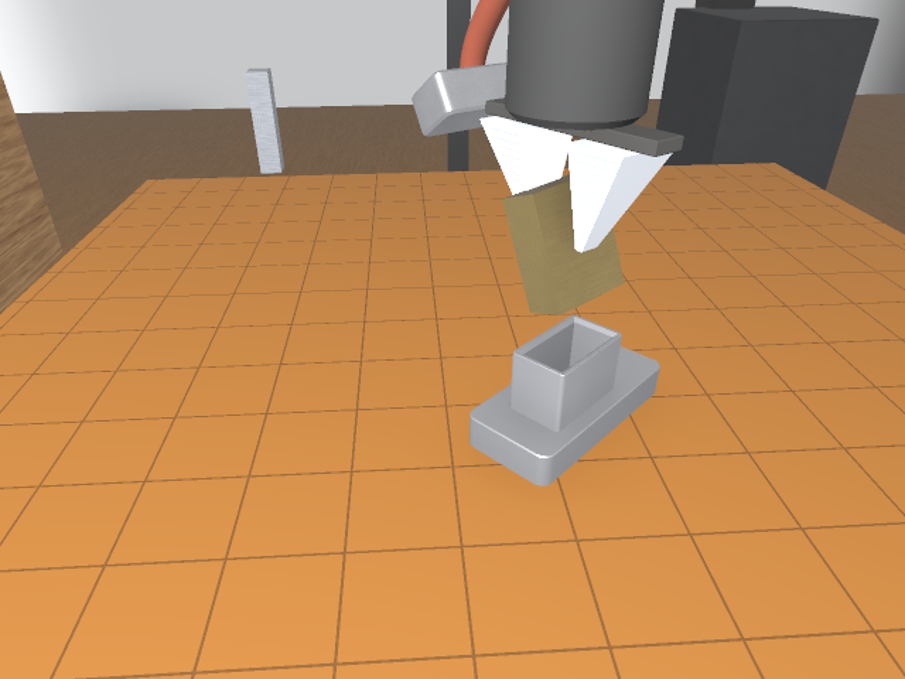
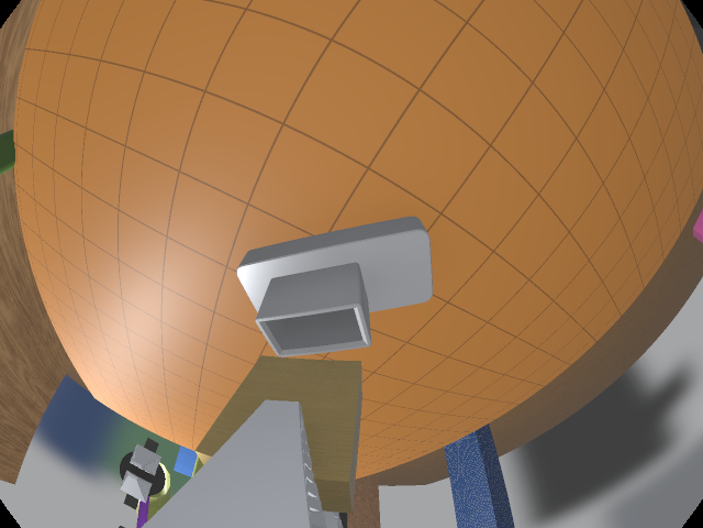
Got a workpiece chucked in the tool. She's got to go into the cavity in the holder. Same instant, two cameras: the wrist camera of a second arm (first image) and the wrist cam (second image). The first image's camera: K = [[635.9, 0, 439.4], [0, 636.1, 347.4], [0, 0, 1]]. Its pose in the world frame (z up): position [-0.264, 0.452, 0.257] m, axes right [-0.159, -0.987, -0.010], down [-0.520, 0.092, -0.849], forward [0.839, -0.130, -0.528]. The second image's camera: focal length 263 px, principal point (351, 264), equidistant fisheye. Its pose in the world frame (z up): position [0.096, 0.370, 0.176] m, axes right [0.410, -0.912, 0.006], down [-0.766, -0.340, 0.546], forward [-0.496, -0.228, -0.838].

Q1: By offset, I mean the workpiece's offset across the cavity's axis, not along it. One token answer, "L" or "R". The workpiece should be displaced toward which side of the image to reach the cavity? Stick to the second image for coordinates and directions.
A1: L
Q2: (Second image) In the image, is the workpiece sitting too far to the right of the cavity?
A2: Yes
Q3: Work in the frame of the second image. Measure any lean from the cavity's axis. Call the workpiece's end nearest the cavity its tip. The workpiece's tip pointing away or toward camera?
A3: away
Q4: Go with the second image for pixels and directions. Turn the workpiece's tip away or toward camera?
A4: toward
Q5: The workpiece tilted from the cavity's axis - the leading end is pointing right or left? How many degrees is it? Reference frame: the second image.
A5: Right, 8°
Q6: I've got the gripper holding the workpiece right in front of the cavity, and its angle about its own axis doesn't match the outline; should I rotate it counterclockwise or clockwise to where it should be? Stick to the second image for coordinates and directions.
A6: Rotate it 10° counterclockwise.
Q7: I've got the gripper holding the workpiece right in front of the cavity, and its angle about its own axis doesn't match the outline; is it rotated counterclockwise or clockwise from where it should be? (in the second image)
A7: It's rotated 10° clockwise from where it should be.
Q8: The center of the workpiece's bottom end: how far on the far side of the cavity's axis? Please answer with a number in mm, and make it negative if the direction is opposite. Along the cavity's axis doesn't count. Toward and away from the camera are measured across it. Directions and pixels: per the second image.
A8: +1
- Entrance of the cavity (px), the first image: (568, 342)
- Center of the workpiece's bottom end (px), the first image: (577, 297)
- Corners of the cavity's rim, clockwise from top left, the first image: (522, 351), (574, 318), (612, 333), (561, 369)
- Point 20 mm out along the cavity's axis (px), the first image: (572, 307)
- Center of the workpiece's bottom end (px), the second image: (311, 379)
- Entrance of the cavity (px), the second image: (313, 334)
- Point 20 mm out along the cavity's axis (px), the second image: (309, 367)
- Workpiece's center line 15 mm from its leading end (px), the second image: (303, 401)
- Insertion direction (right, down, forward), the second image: [-0.01, -0.55, 0.84]
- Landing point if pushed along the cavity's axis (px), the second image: (316, 336)
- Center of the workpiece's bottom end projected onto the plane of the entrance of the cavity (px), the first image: (572, 342)
